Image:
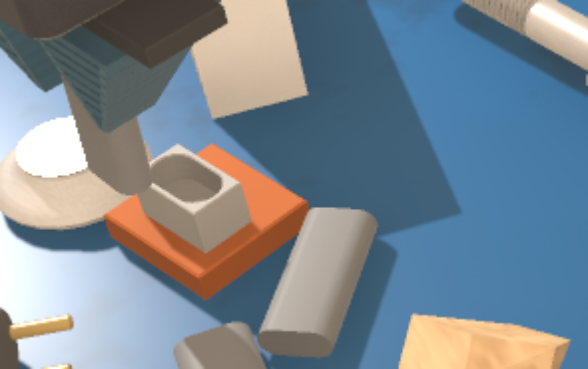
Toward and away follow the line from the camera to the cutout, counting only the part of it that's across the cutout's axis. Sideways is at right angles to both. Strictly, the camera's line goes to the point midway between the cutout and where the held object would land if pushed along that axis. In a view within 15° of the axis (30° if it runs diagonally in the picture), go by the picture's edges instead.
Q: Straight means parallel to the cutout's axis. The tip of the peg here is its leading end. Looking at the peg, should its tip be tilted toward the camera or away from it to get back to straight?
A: toward

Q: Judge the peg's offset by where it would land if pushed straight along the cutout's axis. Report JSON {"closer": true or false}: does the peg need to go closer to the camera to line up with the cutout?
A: {"closer": false}

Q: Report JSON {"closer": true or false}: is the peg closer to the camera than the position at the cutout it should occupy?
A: {"closer": true}

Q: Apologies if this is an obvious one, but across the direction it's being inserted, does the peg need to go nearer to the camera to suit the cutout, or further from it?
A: further

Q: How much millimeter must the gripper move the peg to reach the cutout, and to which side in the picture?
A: 16 mm to the right
